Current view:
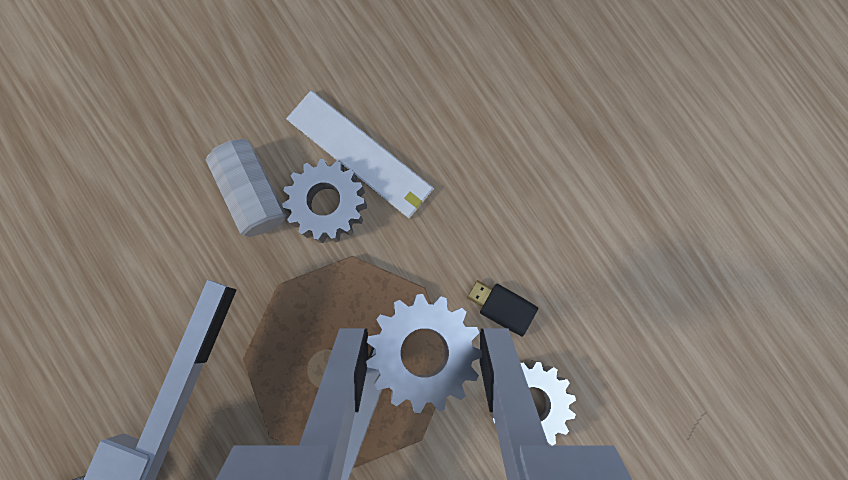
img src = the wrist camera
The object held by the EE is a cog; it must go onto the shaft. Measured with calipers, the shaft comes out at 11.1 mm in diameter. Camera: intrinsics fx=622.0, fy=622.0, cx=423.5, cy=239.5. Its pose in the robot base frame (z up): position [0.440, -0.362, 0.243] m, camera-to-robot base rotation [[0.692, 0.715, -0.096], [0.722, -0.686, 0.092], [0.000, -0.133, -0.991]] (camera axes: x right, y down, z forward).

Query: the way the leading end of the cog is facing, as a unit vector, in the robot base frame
[-0.04, -0.06, -1.00]
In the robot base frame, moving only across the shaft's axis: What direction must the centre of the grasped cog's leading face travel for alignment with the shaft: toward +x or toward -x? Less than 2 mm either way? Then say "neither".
-x
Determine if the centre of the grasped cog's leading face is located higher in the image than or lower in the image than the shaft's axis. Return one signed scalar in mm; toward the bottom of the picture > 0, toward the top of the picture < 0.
-5.1
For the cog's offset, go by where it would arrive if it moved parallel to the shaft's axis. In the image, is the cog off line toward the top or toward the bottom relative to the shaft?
Toward the top
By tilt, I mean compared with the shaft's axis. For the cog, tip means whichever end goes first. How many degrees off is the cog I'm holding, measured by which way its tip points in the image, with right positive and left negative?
-4°
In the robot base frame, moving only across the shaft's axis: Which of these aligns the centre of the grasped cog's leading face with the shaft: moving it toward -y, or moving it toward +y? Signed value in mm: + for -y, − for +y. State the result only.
23.0
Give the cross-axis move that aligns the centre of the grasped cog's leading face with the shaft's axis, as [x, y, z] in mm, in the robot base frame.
[-15.0, -23.0, 0.0]
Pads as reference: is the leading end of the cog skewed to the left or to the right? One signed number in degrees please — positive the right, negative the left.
-4
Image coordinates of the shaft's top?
(326, 369)
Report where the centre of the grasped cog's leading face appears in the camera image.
(422, 351)
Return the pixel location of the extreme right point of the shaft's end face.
(346, 369)
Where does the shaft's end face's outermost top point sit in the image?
(327, 349)
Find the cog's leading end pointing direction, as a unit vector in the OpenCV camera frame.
[-0.07, 0.14, 0.99]
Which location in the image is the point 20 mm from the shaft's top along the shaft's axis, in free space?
(314, 375)
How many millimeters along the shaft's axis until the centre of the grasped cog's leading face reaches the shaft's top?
Can't tell exactly from nearly end-on: roughly 0 to 7 mm. A side view would settle it.
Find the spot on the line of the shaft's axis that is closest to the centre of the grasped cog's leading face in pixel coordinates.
(326, 369)
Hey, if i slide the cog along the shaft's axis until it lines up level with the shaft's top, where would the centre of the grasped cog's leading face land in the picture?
(422, 351)
